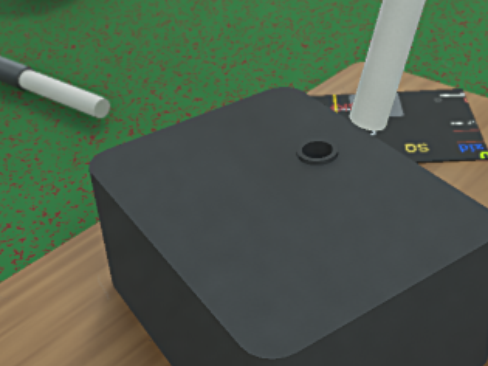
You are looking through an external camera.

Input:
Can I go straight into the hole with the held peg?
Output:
No. Swing the held peg's rear end 15.2 degrees left, pivoting on its leading end. Shift the held peg 12.8 mm left and 33.7 mm away from the camera. Then slide it straight in.
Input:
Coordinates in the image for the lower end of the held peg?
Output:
x=367, y=120
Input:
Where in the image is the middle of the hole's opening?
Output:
x=317, y=149
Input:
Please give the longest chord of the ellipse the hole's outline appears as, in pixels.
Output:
31 px
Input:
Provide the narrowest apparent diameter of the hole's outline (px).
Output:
17 px
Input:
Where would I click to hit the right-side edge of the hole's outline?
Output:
x=333, y=149
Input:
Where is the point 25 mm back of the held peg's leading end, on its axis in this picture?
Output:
x=398, y=20
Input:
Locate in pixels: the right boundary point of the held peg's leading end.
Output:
x=385, y=124
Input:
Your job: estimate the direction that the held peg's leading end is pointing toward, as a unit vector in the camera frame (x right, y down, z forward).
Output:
[-0.21, 0.87, 0.44]
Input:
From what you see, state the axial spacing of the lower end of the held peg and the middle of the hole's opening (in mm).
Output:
29.3 mm
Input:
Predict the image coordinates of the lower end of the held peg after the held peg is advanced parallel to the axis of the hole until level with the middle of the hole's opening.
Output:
x=368, y=224
